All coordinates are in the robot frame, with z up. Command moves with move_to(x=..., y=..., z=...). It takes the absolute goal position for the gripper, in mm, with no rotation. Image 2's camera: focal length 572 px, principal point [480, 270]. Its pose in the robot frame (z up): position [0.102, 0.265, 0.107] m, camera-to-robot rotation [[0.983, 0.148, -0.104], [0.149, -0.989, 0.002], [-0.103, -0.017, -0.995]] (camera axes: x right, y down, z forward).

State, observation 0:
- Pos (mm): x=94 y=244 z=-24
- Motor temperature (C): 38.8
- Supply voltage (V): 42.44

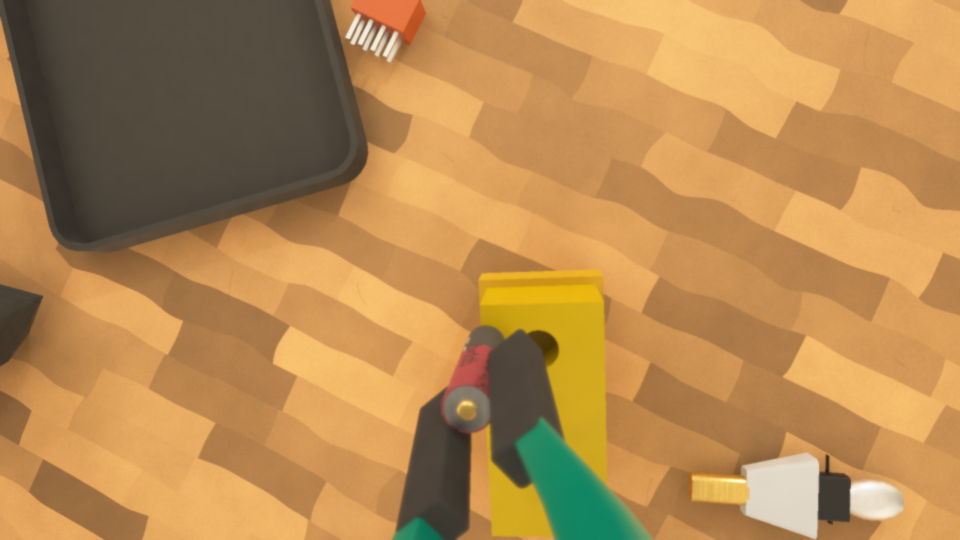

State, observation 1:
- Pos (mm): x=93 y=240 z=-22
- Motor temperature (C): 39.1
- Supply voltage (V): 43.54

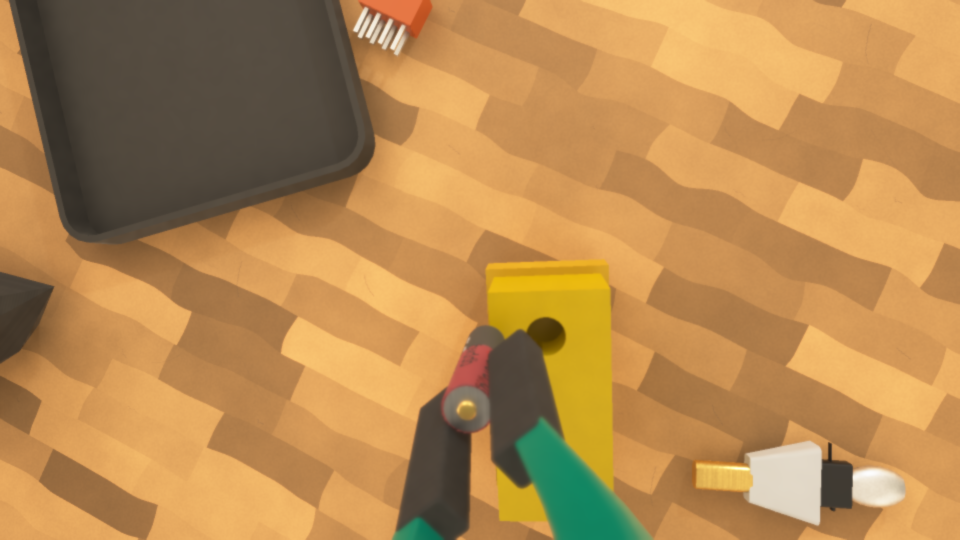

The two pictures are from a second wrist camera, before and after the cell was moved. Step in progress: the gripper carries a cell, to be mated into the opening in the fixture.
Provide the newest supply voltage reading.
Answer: 43.54 V
